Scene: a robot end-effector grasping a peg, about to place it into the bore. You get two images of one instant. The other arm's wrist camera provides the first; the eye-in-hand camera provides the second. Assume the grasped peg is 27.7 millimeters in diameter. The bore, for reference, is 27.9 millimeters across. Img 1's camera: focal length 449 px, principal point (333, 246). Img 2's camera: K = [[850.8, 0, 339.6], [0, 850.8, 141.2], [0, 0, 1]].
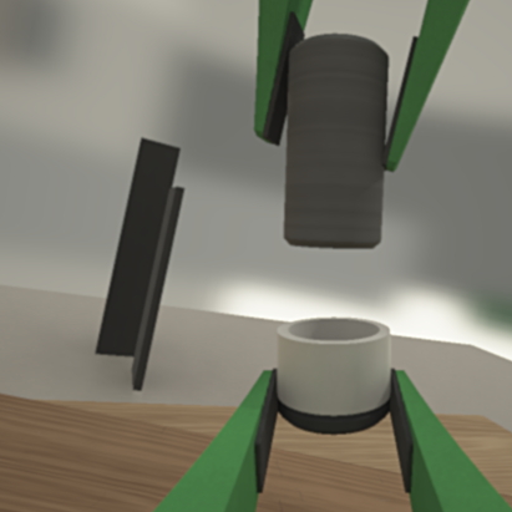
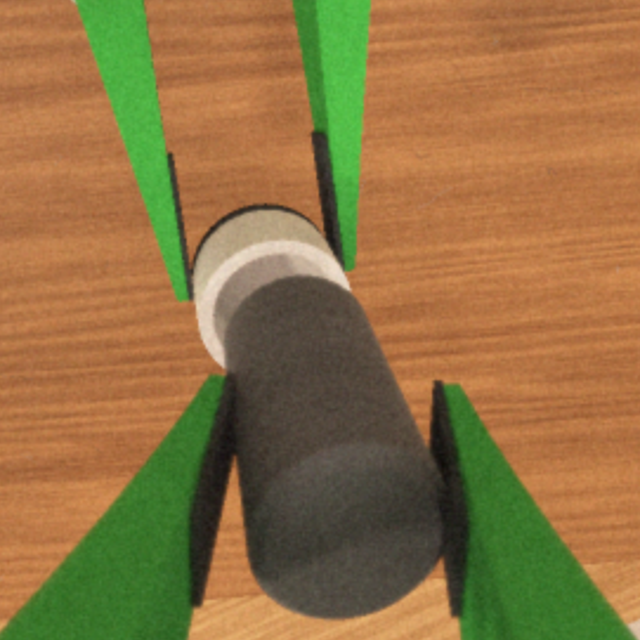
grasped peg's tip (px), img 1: (332, 246)
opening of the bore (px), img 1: (333, 328)
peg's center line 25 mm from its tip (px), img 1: (335, 157)
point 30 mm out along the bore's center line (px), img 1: (333, 229)
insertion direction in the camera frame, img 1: [0.00, 1.00, 0.06]
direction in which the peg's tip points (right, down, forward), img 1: [-0.04, 1.00, 0.04]
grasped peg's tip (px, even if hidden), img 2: (296, 337)
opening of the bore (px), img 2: (276, 312)
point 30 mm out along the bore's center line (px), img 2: (302, 385)
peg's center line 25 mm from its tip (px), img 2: (317, 414)
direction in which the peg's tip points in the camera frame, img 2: [-0.19, -0.28, 0.94]
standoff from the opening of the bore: 25.2 mm
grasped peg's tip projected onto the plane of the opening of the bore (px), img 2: (275, 282)
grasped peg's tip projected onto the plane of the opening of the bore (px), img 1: (332, 334)
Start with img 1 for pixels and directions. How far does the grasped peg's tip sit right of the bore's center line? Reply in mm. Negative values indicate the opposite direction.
-0.5
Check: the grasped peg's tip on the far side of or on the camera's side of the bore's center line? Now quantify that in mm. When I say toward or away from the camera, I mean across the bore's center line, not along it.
7.3 mm to the camera's side
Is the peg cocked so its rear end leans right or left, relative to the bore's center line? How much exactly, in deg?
2 degrees right
